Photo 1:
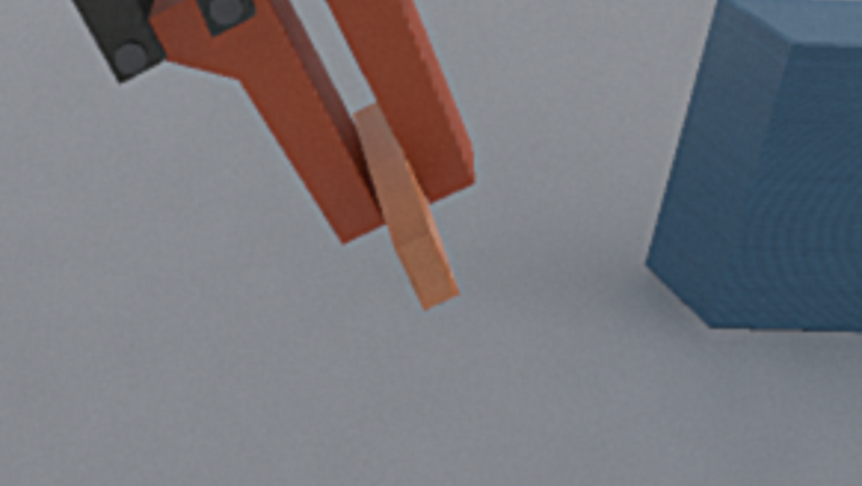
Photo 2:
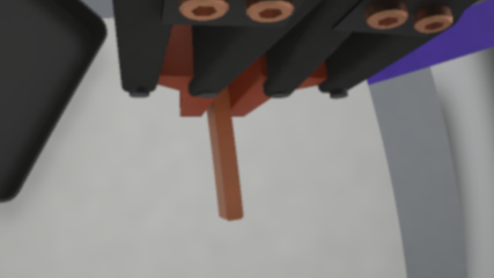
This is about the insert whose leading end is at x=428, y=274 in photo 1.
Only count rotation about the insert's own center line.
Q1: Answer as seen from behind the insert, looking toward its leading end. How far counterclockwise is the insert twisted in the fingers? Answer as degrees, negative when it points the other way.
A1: 2
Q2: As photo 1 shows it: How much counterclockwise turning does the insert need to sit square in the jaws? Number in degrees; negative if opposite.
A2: 2
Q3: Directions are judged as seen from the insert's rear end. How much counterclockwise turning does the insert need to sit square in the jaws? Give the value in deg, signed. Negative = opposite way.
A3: -2
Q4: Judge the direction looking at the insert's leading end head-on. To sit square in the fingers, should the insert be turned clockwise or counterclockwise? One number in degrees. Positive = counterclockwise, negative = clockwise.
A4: 2
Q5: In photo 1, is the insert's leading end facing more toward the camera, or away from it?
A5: toward
